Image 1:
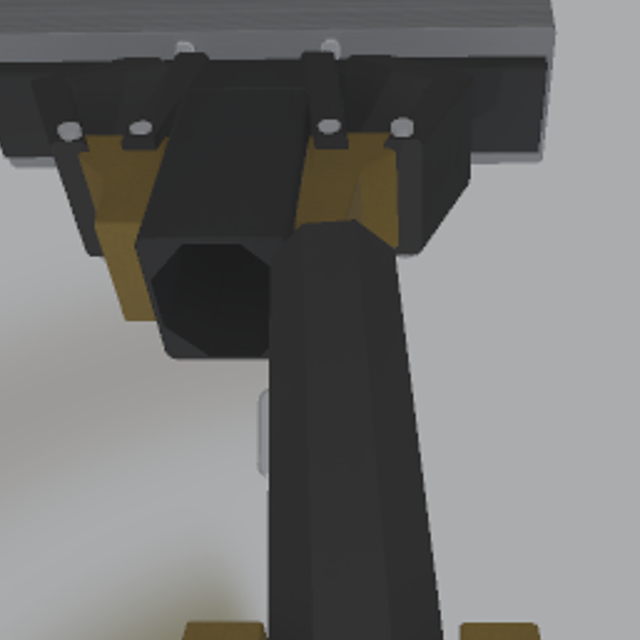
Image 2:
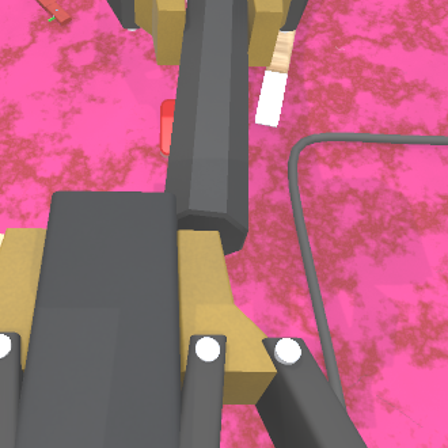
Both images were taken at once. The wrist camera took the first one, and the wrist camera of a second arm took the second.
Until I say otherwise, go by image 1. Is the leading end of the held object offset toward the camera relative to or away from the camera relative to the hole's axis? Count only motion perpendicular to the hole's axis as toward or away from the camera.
Toward
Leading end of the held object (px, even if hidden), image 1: (334, 273)
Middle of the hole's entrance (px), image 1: (223, 303)
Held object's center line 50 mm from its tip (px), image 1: (346, 471)
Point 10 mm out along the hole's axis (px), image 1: (216, 336)
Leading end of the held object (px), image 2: (202, 238)
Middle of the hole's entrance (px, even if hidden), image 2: (116, 225)
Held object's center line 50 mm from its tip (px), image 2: (210, 107)
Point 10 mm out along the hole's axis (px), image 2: (118, 193)
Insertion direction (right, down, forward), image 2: [-0.01, 0.81, -0.59]
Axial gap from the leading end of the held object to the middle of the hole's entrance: 1.2 mm
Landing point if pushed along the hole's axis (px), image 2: (202, 242)
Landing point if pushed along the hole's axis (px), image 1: (335, 269)
